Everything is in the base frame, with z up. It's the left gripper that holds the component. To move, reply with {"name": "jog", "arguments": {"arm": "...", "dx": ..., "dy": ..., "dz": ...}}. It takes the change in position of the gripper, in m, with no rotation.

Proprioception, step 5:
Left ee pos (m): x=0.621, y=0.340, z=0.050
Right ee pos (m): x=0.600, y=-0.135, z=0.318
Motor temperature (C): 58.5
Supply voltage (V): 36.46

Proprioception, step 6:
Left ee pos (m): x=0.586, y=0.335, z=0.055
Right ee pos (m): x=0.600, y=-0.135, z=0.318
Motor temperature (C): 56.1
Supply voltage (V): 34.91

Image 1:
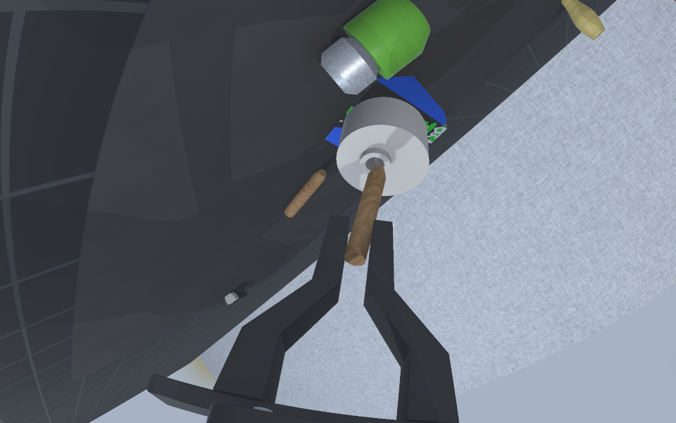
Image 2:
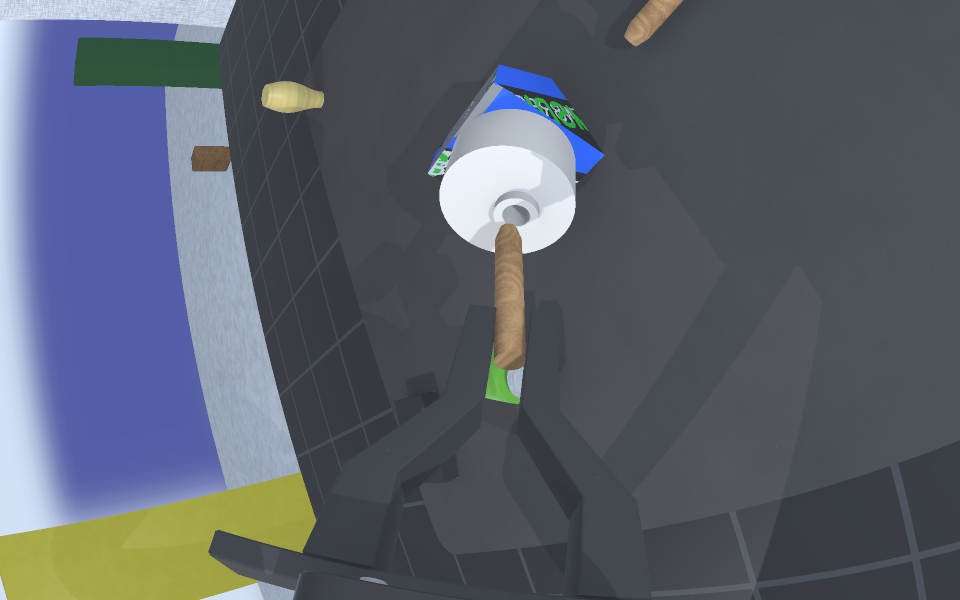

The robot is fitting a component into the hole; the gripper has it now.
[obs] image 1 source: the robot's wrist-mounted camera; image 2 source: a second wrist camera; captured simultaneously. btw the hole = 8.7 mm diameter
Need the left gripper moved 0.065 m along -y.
{"name": "jog", "arguments": {"arm": "left", "dx": 0.000, "dy": -0.065, "dz": 0.000}}
